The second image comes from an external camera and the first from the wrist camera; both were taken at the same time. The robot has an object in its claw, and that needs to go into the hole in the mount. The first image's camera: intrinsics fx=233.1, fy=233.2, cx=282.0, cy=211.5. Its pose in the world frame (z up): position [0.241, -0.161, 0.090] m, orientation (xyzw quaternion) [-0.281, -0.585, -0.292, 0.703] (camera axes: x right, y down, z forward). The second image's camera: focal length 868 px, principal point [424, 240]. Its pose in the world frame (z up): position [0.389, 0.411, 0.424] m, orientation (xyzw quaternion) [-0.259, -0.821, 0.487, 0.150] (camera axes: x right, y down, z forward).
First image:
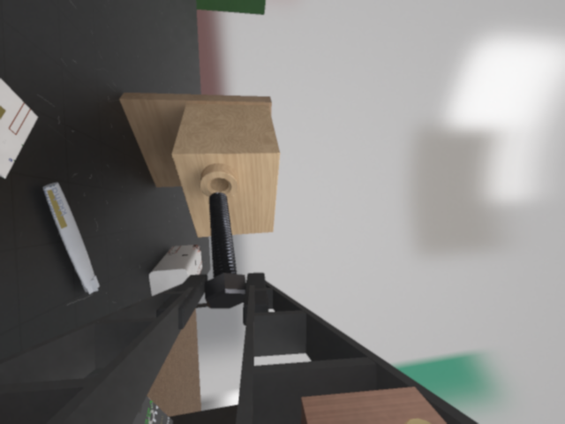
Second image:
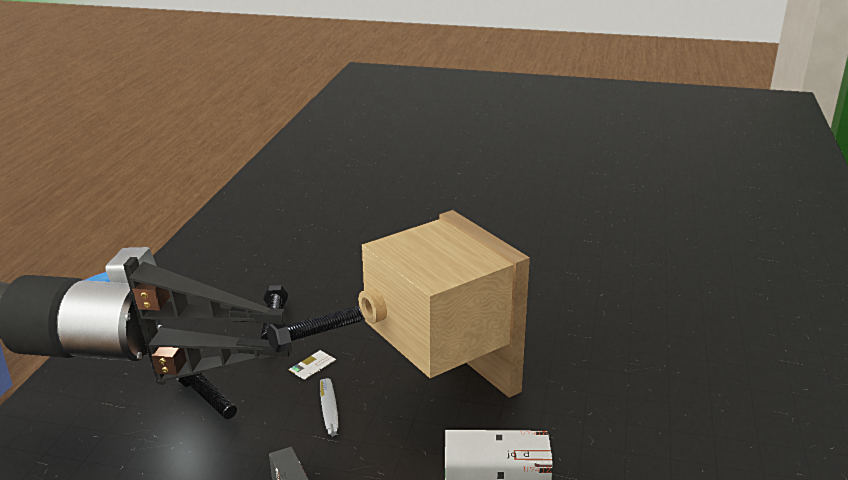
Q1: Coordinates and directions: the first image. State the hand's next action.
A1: Tilt the object's rear end 6° left, pivoting on its tip. Shift the object 0.6 mm right and 2.2 mm towards the camera. Then slide it straight in.
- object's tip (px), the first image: [218, 198]
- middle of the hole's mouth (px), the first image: [219, 186]
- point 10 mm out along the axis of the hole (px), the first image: [219, 197]
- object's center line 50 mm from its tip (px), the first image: [224, 265]
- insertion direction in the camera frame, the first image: [-0.14, -0.74, 0.66]
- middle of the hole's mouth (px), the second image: [367, 307]
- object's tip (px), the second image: [358, 313]
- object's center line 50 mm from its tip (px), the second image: [297, 330]
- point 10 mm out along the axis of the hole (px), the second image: [355, 312]
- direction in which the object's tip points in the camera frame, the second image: [0.82, -0.19, 0.54]
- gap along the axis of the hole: 8.6 mm
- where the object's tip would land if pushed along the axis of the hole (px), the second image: [368, 310]
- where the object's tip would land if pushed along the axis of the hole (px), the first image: [218, 189]
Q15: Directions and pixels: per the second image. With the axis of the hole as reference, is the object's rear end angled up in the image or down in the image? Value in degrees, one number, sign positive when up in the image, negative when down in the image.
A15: 4
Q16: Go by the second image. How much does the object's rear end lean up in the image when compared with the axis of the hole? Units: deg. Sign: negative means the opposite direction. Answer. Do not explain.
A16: 4
